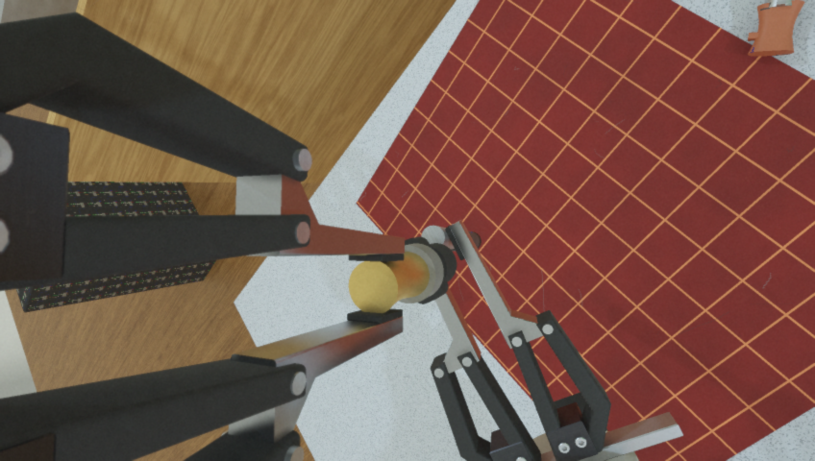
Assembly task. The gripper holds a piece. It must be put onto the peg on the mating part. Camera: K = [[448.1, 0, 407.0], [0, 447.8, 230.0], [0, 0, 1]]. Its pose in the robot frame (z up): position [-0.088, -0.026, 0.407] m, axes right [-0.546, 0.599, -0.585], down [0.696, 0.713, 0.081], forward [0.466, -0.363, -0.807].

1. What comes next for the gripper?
Tilt the piece's rear end 5° right and 5° up in the image, pivoting on its leading end. Move the piece 3 mm left and 12 mm up in the image. Then push it straight on.

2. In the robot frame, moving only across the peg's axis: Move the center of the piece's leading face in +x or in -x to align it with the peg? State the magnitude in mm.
-x, 6 mm

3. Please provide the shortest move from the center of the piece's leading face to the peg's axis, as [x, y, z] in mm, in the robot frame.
[-6.2, -10.7, -0.4]

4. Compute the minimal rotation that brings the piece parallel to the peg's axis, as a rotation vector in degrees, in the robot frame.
[0, -7, 1]

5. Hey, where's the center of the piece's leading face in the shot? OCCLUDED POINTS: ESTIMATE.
(436, 263)

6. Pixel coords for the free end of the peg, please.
(433, 237)

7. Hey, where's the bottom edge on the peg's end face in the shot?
(433, 249)

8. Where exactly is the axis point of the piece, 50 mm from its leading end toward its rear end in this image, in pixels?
(391, 280)

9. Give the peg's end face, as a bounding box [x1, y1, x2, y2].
[421, 225, 444, 249]

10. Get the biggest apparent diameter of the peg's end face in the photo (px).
24 px

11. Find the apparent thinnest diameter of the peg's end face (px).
23 px

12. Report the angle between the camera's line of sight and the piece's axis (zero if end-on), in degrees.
19°

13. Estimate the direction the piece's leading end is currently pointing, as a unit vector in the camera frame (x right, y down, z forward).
[0.37, -0.04, 0.93]

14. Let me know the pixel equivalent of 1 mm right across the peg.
2.1

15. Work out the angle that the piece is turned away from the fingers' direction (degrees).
5°

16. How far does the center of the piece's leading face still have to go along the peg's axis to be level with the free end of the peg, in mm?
Hard to tell when looking along the axis: about 1 to 23 mm. A look from the side would help.

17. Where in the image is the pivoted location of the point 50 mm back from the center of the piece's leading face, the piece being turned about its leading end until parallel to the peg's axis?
(403, 268)
